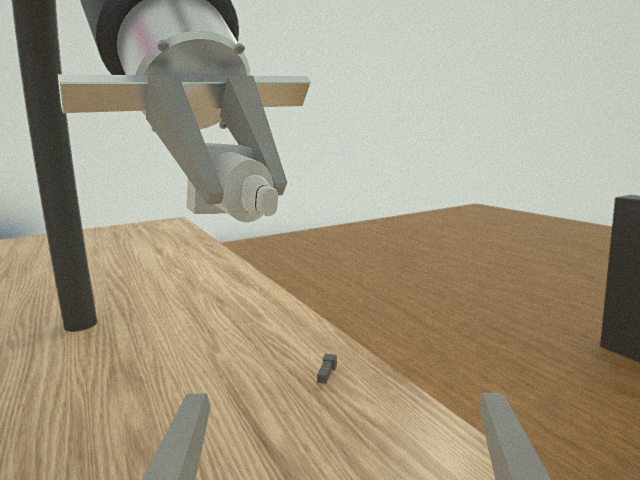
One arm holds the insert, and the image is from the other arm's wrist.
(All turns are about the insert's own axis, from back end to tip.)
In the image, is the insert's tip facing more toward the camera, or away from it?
toward

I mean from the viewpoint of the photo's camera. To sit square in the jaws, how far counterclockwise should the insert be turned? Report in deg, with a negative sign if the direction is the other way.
7

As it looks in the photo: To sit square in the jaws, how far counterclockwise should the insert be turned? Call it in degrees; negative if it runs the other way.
7

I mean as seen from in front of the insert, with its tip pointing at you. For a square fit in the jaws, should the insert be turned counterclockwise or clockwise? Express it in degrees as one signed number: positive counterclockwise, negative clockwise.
7

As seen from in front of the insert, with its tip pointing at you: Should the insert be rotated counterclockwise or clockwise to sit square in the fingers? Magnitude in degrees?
counterclockwise, 7°
